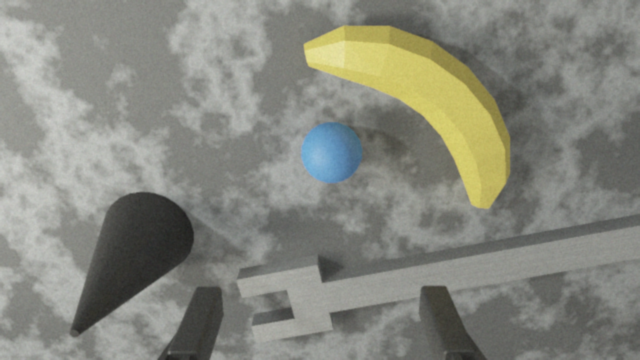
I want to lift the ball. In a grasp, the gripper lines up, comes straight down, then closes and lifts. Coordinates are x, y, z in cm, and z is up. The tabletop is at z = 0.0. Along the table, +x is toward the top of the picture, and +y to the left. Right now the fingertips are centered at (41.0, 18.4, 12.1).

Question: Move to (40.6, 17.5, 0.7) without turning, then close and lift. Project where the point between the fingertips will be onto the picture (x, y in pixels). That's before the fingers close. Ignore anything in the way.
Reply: (336, 192)

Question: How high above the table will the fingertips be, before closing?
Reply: 0.7 cm

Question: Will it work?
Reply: No

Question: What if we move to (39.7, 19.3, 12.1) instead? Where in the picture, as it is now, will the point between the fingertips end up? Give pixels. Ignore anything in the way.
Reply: (297, 331)

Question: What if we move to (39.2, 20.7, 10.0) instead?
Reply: (265, 307)
